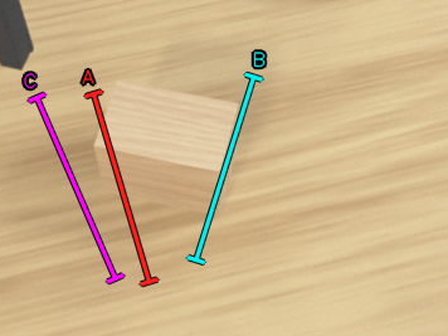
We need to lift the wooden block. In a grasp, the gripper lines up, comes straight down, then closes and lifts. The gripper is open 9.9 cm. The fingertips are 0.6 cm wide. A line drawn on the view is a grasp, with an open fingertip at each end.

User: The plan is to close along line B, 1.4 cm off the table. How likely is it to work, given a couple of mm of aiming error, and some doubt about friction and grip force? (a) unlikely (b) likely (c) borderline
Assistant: b
